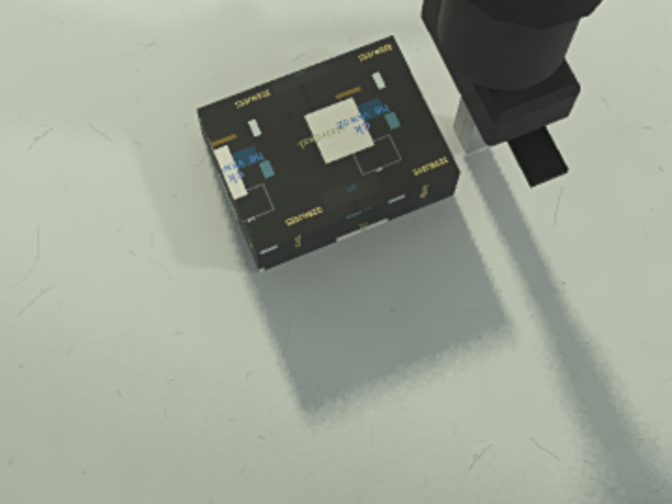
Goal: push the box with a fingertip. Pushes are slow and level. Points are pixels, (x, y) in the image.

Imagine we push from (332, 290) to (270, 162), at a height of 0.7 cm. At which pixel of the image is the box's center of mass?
(326, 152)

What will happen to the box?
It slides, and turns clockwise by about 35° (seen from above).
